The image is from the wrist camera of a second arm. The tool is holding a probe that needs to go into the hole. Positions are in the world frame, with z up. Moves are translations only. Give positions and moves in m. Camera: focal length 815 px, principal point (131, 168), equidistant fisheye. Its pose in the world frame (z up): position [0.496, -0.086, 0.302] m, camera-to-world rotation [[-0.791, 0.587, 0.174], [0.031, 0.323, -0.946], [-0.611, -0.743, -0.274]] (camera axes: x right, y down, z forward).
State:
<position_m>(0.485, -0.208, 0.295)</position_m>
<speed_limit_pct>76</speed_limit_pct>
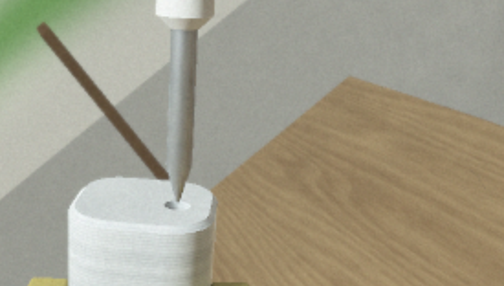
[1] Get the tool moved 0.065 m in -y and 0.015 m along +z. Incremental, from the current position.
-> (0.000, -0.065, 0.015)

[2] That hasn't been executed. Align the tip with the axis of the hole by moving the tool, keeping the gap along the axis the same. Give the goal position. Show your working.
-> Now at (0.485, -0.208, 0.295)
Move by (-0.001, -0.009, -0.001)
x: 0.485 - 0.001 = 0.484
y: -0.208 - 0.009 = -0.217
z: 0.295 - 0.001 = 0.294
Answer: (0.484, -0.217, 0.294)
